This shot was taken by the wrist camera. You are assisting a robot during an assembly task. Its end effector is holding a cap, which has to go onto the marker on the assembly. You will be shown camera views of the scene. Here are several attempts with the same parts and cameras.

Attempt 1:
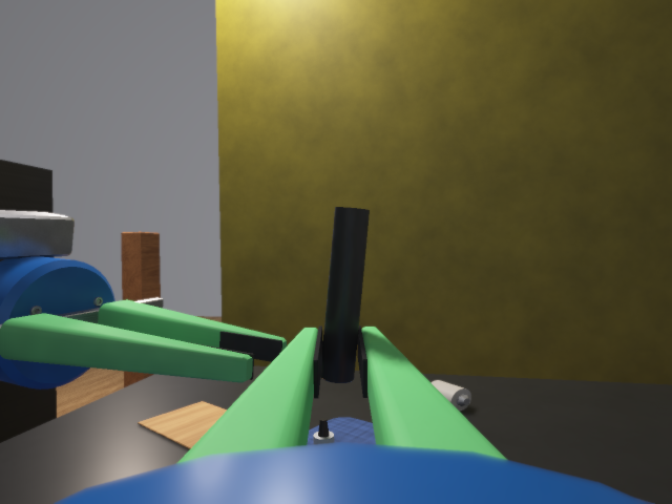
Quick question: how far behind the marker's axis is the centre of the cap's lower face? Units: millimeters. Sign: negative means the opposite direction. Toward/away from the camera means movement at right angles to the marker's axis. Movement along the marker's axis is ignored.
4.0
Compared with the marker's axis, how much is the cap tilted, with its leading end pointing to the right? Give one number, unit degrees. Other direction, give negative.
-6
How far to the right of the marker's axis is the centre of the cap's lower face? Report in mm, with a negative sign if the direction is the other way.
4.6
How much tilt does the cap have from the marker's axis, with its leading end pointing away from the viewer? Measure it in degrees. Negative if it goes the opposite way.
3
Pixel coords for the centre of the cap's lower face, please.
(337, 377)
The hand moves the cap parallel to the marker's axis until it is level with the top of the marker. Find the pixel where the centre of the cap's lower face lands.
(337, 414)
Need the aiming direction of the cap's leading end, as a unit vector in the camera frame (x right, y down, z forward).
[-0.09, 1.00, 0.04]

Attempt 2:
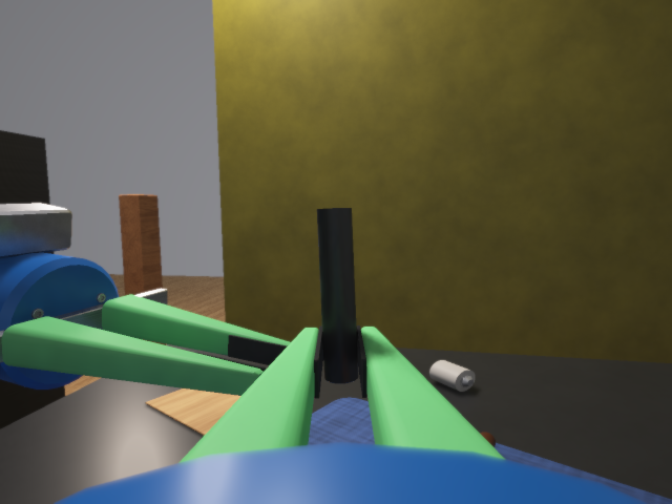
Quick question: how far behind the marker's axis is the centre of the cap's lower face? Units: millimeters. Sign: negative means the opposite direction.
9.5
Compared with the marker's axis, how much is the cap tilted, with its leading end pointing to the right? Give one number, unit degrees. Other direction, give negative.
2
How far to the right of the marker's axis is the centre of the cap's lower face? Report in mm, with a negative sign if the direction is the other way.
0.8
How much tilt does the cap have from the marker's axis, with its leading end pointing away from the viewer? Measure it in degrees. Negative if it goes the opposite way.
-1
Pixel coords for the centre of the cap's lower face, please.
(341, 377)
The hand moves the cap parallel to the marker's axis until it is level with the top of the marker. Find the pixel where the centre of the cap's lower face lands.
(342, 431)
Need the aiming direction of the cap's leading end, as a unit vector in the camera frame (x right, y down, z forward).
[0.04, 1.00, 0.07]

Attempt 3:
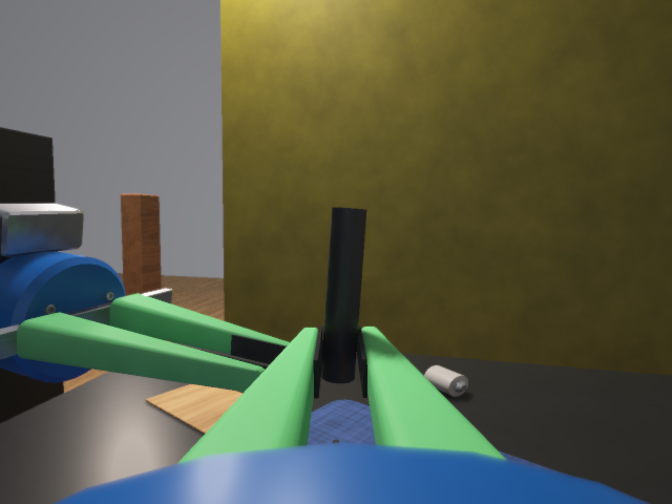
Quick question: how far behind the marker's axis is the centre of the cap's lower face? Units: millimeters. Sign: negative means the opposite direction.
0.1
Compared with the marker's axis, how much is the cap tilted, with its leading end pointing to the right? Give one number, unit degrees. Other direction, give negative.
-3
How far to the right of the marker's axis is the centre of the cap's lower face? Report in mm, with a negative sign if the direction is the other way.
0.3
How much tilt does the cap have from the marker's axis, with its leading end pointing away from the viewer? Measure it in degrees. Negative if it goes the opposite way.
-1
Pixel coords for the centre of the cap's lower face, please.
(337, 377)
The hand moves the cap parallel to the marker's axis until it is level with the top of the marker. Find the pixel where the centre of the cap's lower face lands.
(336, 441)
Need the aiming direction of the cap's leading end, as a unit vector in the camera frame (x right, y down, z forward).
[-0.07, 1.00, 0.06]

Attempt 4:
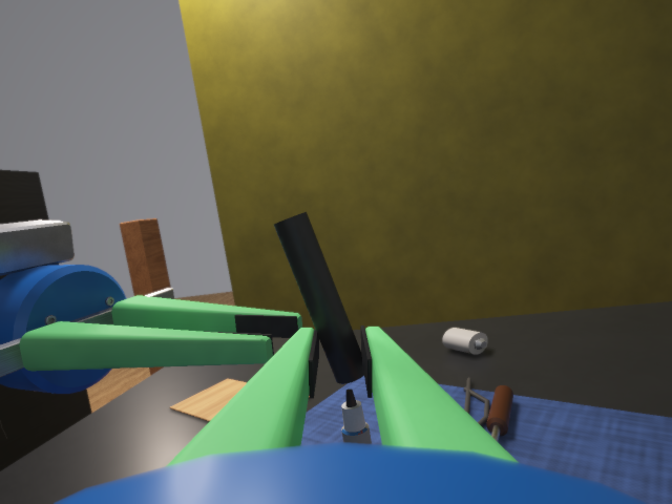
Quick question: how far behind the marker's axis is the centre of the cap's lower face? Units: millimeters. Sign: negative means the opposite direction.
2.4
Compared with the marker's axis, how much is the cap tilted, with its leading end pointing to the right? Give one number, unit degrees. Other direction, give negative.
12
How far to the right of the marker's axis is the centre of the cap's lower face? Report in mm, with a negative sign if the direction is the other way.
1.8
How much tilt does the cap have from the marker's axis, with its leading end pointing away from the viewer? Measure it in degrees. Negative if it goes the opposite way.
0
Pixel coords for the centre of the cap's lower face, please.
(352, 375)
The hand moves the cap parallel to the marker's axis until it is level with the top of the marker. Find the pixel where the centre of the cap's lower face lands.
(354, 386)
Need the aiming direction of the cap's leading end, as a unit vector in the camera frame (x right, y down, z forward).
[0.36, 0.93, 0.09]

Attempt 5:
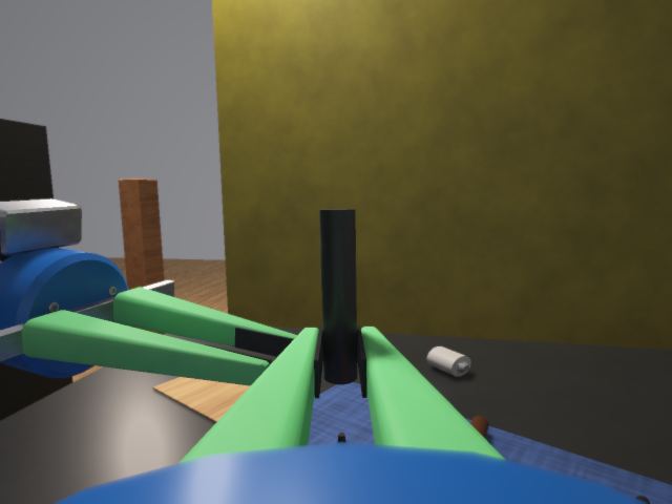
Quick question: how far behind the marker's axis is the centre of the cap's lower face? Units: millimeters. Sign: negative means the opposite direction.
-0.3
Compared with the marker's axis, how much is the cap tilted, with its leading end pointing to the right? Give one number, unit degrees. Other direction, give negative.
0
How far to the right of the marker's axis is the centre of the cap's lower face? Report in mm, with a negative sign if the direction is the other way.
0.0
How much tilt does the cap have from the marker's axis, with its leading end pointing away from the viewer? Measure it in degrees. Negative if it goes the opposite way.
0
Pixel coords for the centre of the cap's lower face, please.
(340, 377)
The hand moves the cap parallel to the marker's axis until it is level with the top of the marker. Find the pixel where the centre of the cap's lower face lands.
(341, 435)
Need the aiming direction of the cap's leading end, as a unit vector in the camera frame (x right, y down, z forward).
[0.02, 0.99, 0.13]

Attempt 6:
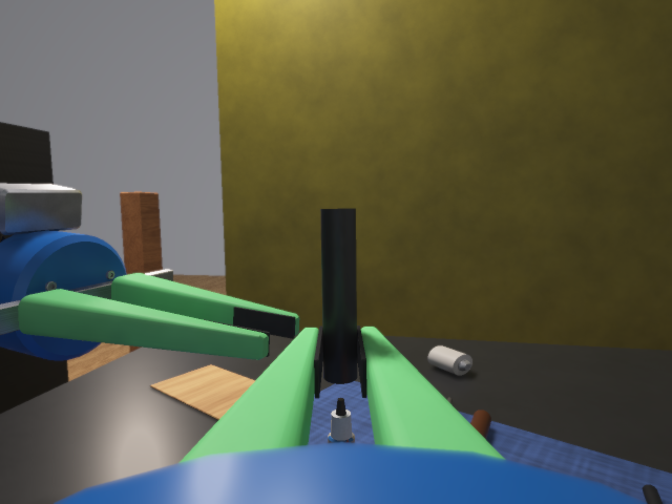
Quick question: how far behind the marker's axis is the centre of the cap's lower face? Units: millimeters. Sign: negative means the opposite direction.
0.0
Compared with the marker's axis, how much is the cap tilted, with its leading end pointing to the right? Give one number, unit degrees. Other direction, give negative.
0
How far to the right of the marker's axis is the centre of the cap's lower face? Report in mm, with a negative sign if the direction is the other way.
0.0
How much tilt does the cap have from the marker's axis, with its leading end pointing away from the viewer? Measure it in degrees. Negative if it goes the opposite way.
0
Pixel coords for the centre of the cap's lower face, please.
(340, 377)
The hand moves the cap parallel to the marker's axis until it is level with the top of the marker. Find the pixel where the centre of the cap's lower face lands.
(340, 399)
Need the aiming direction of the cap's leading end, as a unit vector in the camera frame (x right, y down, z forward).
[0.01, 1.00, 0.10]
